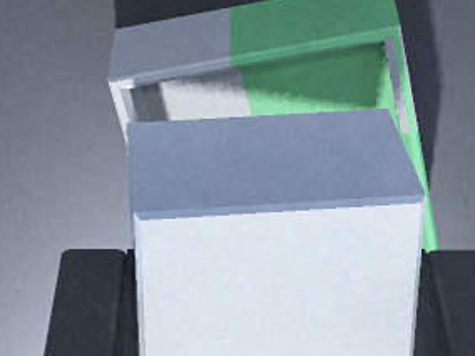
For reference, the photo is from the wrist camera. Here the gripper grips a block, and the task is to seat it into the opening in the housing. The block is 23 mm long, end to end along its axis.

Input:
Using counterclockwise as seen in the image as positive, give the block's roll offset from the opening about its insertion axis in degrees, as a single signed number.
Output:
-12.0

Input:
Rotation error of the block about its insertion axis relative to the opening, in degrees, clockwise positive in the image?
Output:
+12.0

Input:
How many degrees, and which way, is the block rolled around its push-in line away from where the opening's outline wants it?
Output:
12.0° clockwise.

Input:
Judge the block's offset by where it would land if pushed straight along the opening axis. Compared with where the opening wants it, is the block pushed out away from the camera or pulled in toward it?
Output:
Pushed out

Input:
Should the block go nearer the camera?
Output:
Yes

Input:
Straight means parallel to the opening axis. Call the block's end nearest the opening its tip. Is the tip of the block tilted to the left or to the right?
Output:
The tip is tilted to the left.

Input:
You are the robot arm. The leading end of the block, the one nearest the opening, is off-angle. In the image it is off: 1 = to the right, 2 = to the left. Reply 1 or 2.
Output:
2

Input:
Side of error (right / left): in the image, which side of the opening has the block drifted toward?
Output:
Left
